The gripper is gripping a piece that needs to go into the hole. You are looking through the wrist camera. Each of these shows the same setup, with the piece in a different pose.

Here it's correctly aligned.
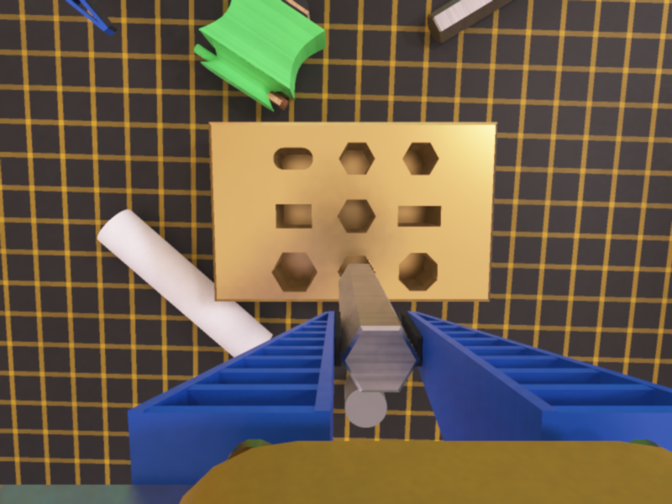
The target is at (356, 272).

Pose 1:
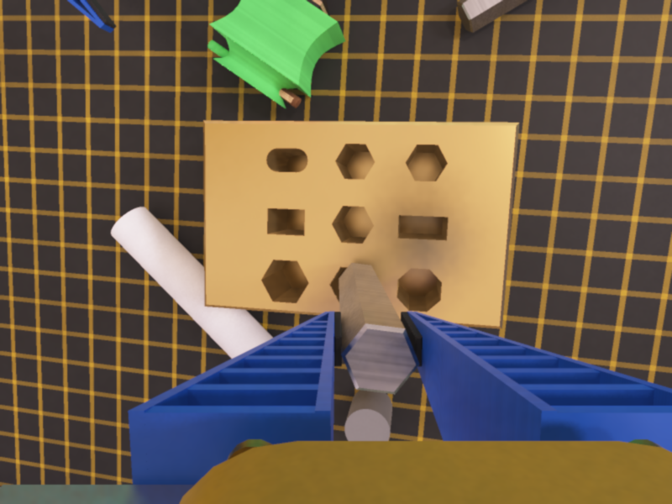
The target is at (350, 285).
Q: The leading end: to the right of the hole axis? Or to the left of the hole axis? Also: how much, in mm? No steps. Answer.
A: right, 4.2 mm

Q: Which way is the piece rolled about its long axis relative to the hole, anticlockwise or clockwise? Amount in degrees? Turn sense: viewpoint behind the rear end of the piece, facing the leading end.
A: clockwise, 6 degrees

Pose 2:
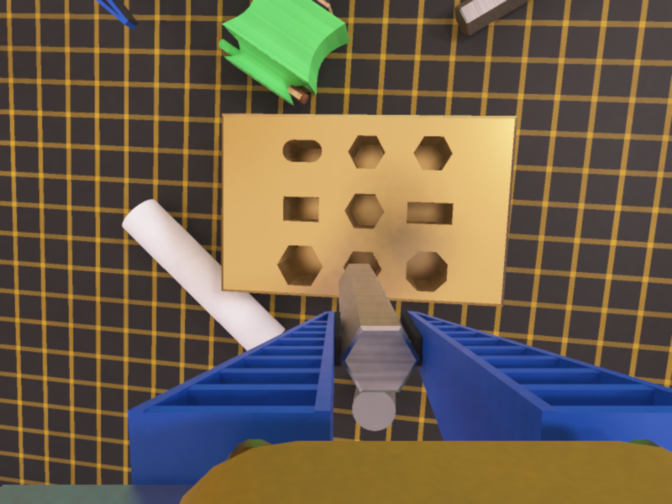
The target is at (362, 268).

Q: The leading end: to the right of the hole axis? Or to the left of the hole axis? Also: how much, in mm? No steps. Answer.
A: left, 0.3 mm

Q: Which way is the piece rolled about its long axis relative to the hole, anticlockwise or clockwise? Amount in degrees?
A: anticlockwise, 2 degrees

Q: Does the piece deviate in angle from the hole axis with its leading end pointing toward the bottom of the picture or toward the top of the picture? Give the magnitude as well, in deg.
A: up, 1 degree

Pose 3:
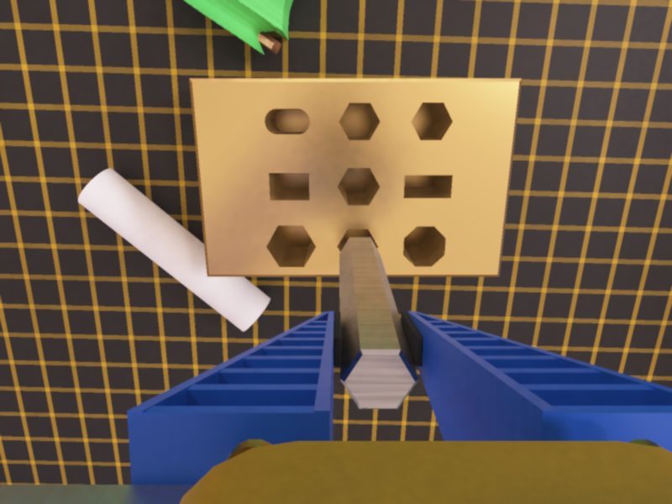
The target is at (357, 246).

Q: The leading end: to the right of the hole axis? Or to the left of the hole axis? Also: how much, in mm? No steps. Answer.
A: right, 0.3 mm

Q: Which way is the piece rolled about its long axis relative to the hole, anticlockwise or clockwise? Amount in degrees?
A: 0 degrees

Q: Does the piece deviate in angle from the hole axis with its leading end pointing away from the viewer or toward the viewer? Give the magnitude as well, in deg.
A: 0 degrees

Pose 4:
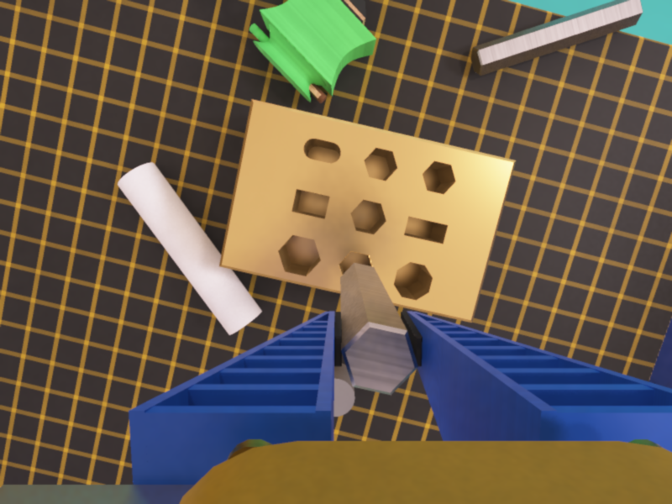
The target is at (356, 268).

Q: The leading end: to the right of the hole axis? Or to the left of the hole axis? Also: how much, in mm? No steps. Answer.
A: 0.0 mm

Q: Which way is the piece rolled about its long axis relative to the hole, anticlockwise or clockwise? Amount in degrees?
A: 0 degrees

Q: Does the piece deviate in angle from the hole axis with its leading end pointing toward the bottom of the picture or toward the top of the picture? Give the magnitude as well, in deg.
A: 0 degrees

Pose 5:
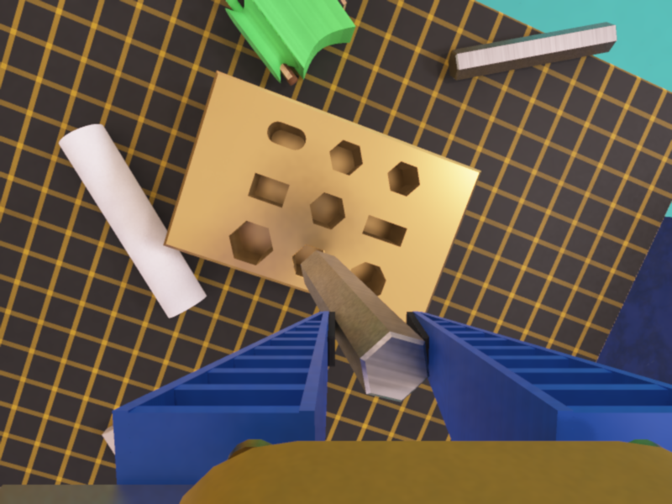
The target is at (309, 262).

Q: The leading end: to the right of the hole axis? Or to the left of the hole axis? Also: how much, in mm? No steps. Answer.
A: right, 3.7 mm

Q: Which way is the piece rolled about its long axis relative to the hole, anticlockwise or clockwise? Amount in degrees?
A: 0 degrees

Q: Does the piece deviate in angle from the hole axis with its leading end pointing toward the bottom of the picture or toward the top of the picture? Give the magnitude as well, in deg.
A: up, 3 degrees

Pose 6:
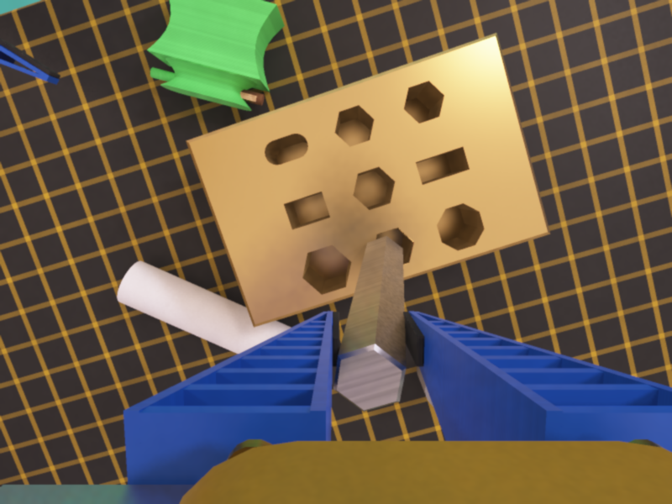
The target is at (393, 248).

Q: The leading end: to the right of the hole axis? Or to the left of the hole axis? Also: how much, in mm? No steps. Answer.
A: left, 4.3 mm

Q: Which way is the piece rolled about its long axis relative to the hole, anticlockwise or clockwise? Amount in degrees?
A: anticlockwise, 4 degrees

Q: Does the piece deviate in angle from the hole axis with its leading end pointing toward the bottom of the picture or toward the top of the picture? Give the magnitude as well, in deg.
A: up, 9 degrees

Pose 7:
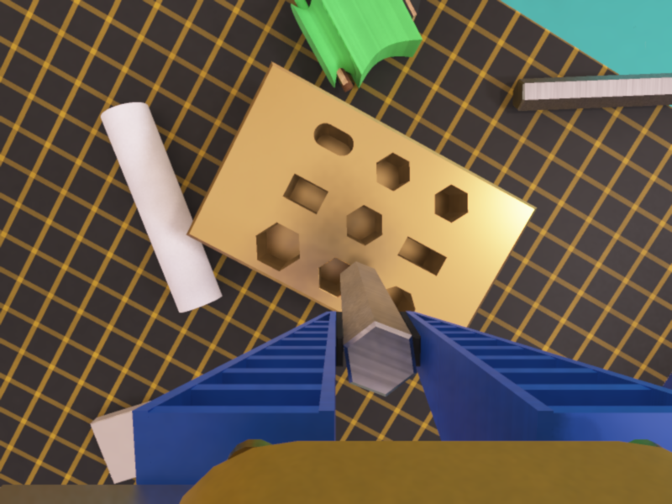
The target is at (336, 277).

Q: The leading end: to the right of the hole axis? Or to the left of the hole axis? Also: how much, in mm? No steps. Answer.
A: right, 9.7 mm

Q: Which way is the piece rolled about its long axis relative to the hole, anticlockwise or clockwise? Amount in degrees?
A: anticlockwise, 7 degrees

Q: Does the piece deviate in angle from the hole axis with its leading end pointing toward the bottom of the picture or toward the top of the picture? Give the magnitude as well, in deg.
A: up, 1 degree
